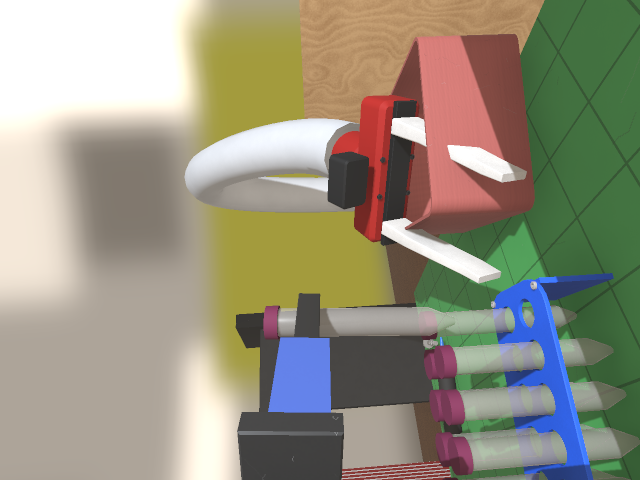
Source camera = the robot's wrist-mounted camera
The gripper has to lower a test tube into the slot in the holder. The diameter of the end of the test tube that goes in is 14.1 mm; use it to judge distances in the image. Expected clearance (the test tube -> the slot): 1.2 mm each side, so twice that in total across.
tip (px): [454, 320]
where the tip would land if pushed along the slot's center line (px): [545, 314]
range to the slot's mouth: 25.4 cm
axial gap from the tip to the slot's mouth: 47 mm

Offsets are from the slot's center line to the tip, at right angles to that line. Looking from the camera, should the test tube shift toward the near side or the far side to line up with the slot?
Far side
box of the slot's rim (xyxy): [518, 298, 534, 328]

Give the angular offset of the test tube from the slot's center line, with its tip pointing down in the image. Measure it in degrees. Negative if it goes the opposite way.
3

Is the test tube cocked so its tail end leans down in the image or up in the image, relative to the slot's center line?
up

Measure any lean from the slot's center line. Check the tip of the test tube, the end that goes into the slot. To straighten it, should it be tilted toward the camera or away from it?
Away from it
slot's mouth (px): [526, 313]
